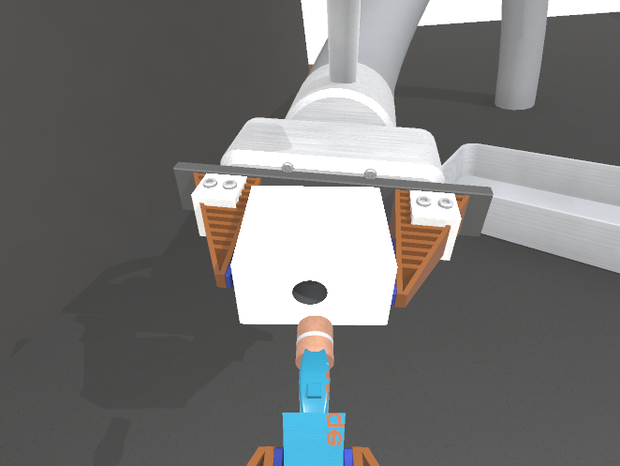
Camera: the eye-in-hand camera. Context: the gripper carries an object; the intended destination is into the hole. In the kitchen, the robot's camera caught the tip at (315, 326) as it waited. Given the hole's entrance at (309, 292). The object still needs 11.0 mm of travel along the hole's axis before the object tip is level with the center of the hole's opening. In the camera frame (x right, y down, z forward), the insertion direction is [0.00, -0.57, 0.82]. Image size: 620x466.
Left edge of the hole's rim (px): (292, 292)
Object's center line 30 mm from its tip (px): (313, 447)
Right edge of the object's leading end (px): (331, 326)
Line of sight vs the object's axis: 53°
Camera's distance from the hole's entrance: 11.8 cm
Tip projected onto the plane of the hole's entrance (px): (315, 294)
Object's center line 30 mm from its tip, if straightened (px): (313, 447)
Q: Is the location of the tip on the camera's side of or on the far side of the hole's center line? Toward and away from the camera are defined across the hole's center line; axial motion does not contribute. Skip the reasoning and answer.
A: Far side
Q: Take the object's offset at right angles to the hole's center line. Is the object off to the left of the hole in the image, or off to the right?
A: It's off to the right.
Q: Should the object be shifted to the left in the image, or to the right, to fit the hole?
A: It should be shifted to the left.
